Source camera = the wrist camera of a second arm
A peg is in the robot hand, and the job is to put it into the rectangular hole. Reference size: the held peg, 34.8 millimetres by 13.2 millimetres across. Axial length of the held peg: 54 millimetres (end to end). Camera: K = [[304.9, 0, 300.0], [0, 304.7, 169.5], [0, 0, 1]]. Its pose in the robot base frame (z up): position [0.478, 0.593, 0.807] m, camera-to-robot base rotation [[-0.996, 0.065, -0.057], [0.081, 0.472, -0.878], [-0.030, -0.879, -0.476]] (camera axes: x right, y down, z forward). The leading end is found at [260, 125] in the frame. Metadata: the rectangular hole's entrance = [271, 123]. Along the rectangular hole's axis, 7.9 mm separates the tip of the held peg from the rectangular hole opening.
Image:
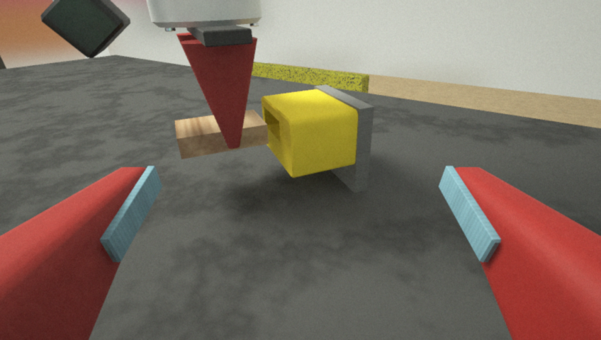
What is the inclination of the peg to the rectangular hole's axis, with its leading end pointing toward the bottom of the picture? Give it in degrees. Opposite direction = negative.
0
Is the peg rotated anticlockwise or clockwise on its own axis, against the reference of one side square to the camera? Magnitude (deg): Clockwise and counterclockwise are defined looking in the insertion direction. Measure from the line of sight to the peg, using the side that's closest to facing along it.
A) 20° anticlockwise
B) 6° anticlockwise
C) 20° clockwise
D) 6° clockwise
C
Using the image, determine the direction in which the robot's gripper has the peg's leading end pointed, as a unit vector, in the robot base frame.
[-0.96, -0.29, 0.00]
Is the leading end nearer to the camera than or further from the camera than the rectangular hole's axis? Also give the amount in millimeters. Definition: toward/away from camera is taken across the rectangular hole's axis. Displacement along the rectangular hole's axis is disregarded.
Unclear from this view: somewhere between 4.0 mm nearer and 8.0 mm further. A closer look or another angle would help.
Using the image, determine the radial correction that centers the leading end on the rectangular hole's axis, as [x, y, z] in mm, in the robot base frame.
[0.2, -0.5, 0.2]
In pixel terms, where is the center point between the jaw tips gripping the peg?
[227, 134]
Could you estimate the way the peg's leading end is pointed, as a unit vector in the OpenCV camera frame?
[0.93, -0.20, 0.31]
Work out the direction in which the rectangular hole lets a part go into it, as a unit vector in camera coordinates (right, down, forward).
[0.93, -0.20, 0.31]
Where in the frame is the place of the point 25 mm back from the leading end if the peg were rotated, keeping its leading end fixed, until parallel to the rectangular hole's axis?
[224, 131]
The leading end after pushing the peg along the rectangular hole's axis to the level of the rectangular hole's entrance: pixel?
[271, 124]
